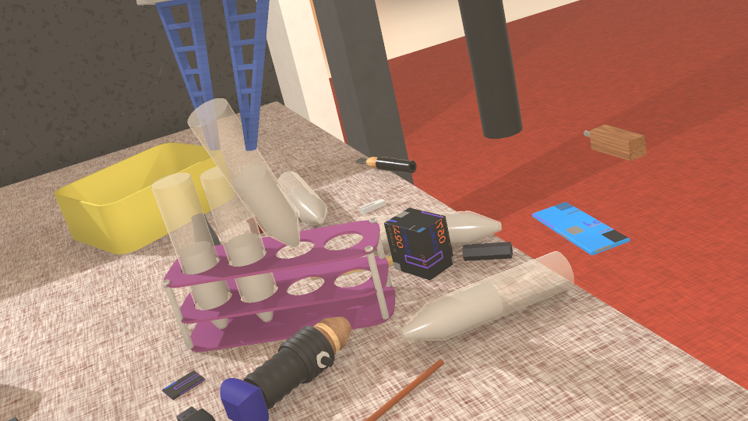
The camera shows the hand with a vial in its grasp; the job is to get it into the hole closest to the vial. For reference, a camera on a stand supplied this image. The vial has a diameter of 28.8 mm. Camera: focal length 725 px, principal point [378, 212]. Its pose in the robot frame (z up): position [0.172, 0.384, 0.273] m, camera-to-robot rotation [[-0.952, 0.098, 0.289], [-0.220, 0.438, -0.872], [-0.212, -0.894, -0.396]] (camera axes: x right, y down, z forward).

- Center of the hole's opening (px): [294, 248]
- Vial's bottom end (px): [295, 244]
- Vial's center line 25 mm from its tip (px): [280, 222]
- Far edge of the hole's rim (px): [292, 240]
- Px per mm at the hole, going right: 1.3
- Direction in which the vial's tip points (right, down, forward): [0.37, 0.69, 0.62]
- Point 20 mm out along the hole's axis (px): [287, 224]
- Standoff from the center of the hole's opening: 3.5 mm
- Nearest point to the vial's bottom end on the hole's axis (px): [293, 244]
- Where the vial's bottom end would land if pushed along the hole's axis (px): [297, 249]
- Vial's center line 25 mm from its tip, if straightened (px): [287, 215]
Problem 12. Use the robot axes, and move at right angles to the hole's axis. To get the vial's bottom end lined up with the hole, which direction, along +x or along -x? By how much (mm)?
+x, 2.4 mm
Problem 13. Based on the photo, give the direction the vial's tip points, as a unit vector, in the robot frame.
[-0.10, -0.32, -0.94]
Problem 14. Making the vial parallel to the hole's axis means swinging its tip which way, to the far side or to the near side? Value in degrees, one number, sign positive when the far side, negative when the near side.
-15
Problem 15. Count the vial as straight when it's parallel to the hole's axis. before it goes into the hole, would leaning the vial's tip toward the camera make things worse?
no
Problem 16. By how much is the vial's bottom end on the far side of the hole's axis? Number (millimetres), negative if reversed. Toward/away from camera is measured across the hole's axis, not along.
-2.1
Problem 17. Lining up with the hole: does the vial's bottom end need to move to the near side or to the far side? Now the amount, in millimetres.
Far side, 2.1 mm
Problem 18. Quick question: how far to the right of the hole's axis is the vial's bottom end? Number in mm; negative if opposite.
1.6
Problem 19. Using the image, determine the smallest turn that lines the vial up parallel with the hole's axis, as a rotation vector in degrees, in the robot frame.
[19, -6, 0]
